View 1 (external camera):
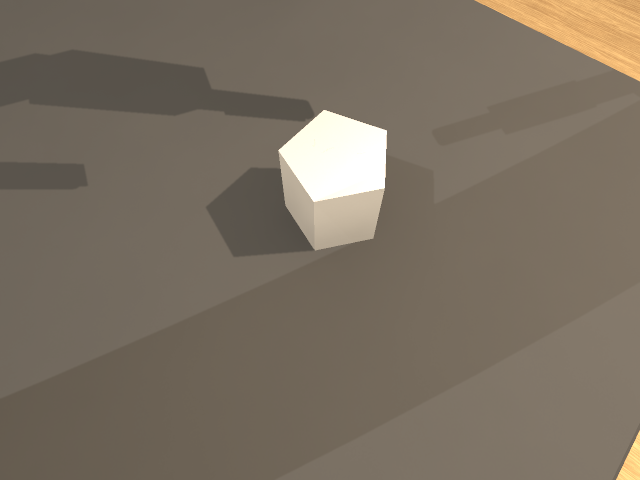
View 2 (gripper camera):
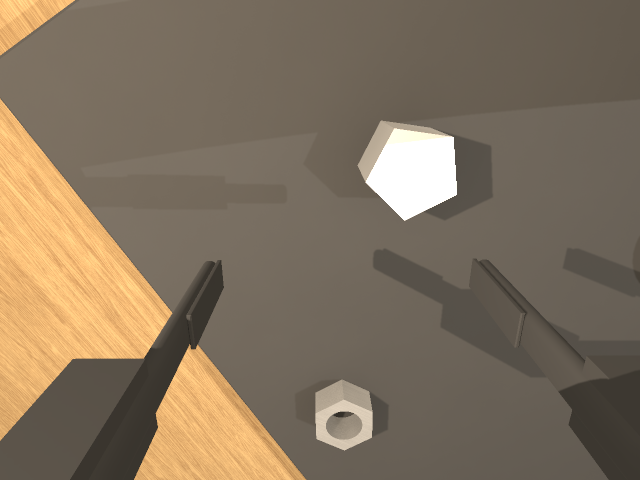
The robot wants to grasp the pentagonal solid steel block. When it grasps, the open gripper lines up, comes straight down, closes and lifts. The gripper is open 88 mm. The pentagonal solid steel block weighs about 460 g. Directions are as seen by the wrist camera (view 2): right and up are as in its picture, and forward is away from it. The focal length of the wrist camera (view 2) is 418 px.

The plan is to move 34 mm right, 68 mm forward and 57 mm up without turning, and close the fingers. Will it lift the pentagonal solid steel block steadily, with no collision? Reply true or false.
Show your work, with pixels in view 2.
Open fingertips: [318, 152] and [488, 151]
Their height above the table: 23 mm
Way in: clear.
The fingers overlap it by 20 mm from their tips.
Width at the pads: 39 mm
Once gripped, the pads press on it about 20° from head-on.
Weight: about 460 g
Center of mass: [405, 165], 7 mm horizontally from the middle of where it's gripped
The pads can hold that.
Answer: true

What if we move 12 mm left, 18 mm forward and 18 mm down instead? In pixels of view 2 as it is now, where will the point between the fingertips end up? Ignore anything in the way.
[313, 314]

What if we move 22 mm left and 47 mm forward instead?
[294, 265]
